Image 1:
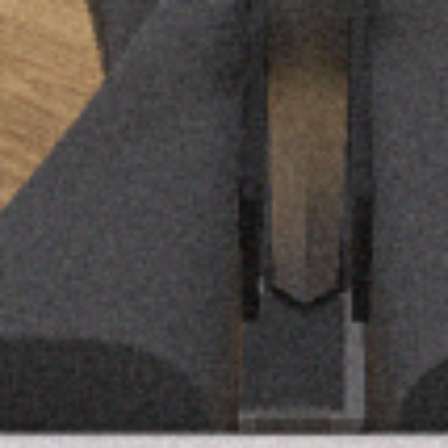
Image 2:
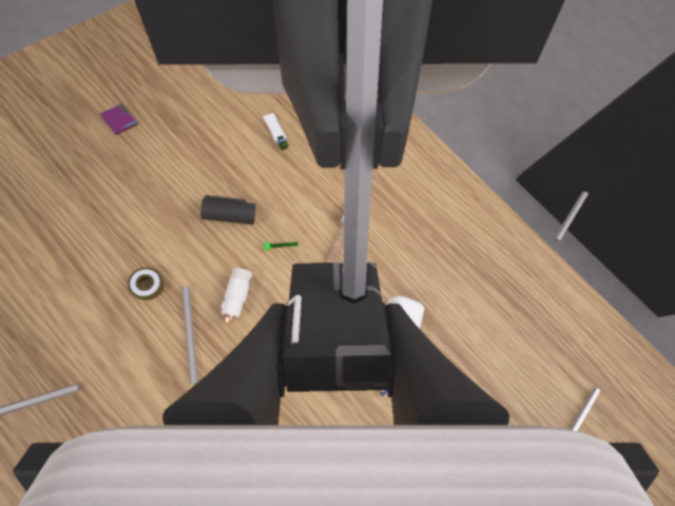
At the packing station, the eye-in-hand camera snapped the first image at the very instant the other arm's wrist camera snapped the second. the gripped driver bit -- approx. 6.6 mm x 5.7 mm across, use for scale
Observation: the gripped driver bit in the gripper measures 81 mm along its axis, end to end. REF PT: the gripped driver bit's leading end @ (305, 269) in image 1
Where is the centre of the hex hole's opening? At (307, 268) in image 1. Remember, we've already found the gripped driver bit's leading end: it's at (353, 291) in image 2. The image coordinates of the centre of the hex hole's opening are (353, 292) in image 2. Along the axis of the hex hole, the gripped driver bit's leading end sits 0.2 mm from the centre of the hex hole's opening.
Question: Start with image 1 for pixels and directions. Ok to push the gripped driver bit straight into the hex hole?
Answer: Yes. It's lined up and straight, so guide it straight in.
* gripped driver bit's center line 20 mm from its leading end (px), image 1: (306, 175)
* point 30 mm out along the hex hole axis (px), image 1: (309, 119)
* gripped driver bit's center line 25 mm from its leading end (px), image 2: (356, 210)
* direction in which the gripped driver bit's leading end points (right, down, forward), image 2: [0.00, 0.80, 0.60]
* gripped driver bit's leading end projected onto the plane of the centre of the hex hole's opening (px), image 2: (353, 291)
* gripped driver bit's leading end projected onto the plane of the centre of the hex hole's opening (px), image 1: (305, 269)
